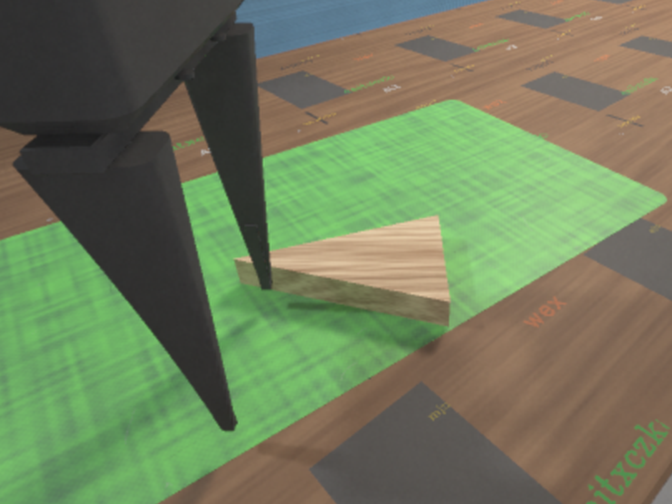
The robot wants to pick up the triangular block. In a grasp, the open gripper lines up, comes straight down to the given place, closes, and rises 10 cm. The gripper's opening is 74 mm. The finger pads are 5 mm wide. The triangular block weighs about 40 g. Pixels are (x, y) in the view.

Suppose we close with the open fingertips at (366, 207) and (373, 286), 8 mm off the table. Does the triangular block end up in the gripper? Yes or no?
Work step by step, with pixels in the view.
Way in: a finger hits the triangular block at (368, 275).
Answer: No
